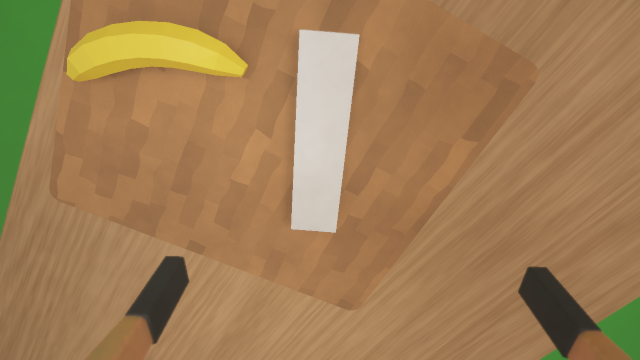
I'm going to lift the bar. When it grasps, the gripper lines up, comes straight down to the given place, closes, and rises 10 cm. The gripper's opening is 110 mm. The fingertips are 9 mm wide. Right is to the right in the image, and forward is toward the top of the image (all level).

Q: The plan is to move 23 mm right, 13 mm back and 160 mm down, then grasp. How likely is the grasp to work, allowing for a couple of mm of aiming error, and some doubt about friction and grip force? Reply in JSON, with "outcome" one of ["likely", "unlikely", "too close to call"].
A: {"outcome": "unlikely"}

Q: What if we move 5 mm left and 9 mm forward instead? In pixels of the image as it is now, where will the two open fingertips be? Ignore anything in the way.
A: (168, 248) and (514, 258)

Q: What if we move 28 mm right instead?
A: (270, 270) and (608, 280)

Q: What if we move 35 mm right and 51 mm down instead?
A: (302, 195) and (538, 201)

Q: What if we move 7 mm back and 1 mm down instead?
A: (192, 281) and (513, 291)
